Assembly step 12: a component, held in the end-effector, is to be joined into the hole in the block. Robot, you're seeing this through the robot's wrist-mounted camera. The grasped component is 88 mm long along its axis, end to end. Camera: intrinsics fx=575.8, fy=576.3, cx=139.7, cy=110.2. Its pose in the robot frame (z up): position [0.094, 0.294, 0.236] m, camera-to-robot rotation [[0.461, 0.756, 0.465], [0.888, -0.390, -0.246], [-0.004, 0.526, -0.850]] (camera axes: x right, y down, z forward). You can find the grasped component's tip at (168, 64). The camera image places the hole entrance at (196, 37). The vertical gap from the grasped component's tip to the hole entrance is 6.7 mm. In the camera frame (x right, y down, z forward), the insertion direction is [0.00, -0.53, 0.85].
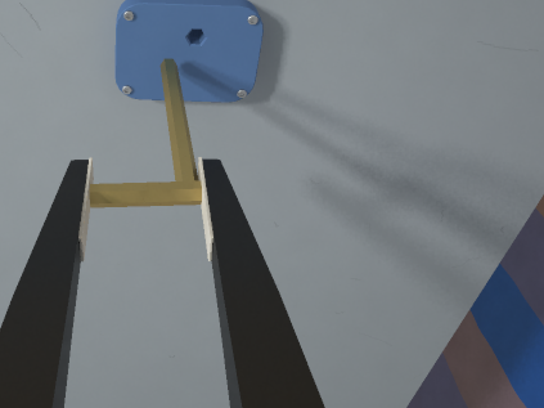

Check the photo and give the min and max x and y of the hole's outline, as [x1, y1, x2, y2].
[187, 30, 205, 44]

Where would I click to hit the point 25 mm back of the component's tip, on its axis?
(173, 94)

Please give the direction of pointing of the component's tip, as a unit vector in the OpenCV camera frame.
[-0.03, -0.52, 0.85]

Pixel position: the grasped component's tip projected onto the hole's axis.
(197, 44)

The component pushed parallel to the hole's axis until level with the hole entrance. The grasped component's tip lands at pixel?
(167, 57)

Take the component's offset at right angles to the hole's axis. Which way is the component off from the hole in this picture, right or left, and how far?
Left, 13.2 mm

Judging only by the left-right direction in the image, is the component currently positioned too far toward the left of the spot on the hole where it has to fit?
Yes

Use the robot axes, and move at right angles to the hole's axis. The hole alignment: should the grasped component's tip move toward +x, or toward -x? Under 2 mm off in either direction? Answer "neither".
-x

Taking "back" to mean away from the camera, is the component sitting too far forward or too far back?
too far back

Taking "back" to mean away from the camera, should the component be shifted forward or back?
forward

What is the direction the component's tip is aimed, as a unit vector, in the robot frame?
[-0.01, -0.03, -1.00]

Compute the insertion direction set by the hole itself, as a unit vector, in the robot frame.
[0.00, 0.00, -1.00]

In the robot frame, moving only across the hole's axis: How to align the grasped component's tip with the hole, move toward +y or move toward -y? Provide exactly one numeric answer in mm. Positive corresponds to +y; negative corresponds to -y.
+15.0

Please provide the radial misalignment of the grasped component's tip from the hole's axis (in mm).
15.2
